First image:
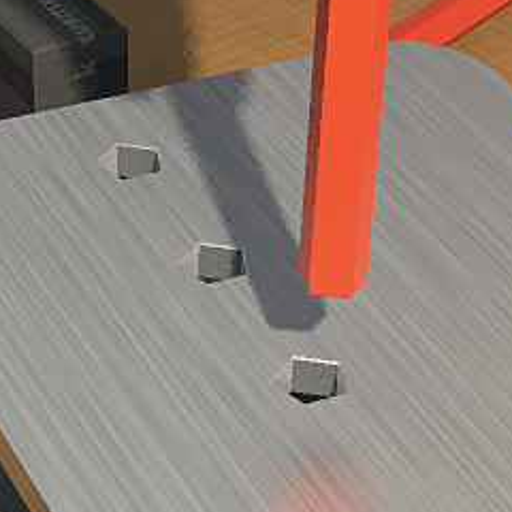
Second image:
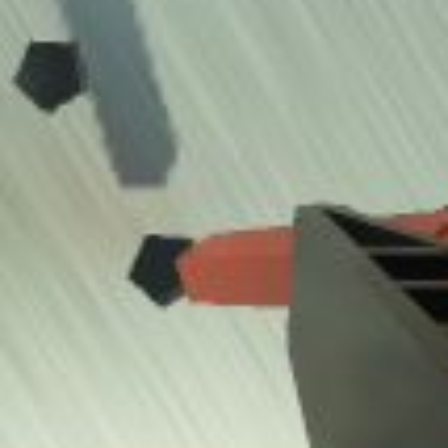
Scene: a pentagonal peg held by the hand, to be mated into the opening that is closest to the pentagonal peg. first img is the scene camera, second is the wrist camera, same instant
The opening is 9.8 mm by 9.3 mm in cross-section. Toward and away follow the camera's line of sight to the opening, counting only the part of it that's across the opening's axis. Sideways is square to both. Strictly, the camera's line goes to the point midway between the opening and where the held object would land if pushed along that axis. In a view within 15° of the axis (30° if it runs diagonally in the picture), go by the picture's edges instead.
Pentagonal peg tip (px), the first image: (331, 285)
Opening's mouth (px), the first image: (311, 379)
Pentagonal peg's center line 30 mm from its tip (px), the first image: (348, 66)
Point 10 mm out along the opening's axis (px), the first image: (315, 316)
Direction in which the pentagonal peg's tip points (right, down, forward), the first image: [-0.05, 0.89, 0.45]
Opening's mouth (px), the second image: (166, 268)
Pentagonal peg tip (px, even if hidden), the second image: (210, 271)
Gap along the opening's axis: 14 mm
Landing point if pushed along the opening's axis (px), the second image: (180, 259)
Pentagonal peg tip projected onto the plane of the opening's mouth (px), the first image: (325, 374)

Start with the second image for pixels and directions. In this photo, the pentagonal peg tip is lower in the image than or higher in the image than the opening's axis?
Higher

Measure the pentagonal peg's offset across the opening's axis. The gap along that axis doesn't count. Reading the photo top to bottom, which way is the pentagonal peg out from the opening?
Toward the top

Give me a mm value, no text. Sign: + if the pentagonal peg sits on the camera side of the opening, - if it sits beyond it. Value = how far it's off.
-1

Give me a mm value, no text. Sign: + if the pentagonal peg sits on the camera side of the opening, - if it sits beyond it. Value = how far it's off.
-1

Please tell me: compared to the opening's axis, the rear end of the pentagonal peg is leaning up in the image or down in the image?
Up

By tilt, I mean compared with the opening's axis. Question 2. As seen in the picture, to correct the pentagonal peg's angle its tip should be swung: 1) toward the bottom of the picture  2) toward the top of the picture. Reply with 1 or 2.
2

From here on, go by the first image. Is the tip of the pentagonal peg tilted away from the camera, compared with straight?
No

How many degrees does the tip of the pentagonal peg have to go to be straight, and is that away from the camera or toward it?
7°, away from the camera
